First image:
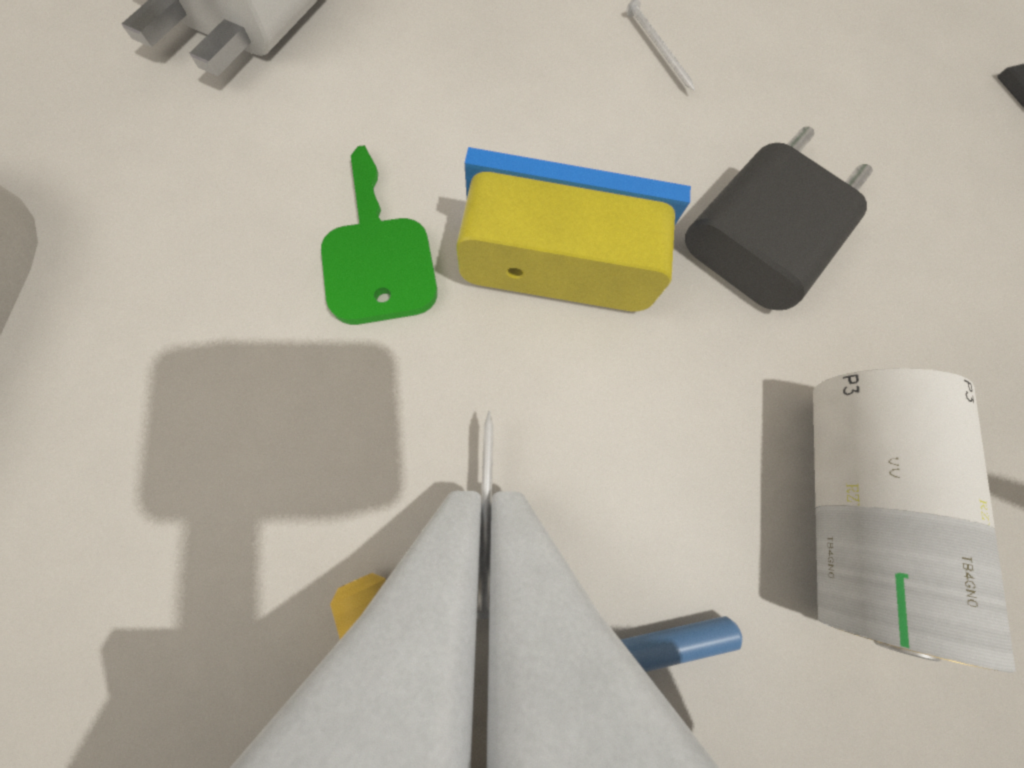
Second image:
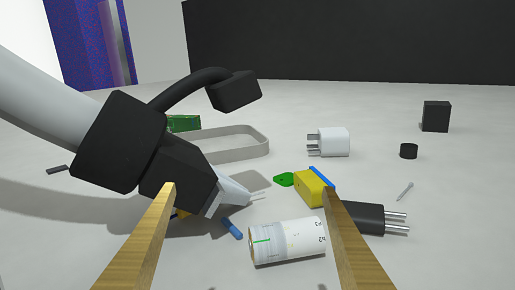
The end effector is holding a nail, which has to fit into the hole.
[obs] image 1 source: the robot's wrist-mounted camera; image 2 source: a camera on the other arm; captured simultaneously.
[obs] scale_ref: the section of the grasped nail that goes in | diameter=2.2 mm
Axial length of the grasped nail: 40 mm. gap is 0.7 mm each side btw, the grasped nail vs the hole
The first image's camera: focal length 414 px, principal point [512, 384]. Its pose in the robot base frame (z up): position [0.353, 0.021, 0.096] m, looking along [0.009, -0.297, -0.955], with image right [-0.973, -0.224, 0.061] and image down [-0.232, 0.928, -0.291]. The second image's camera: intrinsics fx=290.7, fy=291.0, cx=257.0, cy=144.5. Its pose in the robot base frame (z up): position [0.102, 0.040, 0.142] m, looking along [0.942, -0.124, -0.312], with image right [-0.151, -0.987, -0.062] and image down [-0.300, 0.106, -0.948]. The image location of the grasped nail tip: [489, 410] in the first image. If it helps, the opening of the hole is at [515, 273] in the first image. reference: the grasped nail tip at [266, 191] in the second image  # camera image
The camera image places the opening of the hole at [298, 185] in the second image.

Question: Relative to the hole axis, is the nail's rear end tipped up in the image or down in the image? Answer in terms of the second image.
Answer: down
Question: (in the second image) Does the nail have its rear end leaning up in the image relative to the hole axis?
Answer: no
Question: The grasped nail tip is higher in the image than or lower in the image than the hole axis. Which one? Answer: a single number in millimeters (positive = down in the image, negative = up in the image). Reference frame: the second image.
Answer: 1.6
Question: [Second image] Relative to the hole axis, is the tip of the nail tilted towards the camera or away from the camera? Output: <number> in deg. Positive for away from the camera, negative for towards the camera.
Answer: 7
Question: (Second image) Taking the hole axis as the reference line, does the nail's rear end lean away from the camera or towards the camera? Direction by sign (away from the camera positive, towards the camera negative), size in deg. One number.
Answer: -7
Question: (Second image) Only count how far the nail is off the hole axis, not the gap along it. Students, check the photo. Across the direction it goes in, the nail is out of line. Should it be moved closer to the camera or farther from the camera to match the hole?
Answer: Closer
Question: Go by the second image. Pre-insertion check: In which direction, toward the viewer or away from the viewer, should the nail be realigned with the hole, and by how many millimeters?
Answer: Toward the viewer, 1.3 mm
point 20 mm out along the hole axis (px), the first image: [501, 351]
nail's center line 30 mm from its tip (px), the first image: [484, 560]
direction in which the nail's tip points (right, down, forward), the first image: [0.01, -0.96, 0.28]
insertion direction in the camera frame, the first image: [0.16, -0.94, 0.30]
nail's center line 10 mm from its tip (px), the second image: [256, 194]
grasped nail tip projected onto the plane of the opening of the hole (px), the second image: [297, 186]
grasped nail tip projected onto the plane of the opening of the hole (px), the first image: [513, 277]
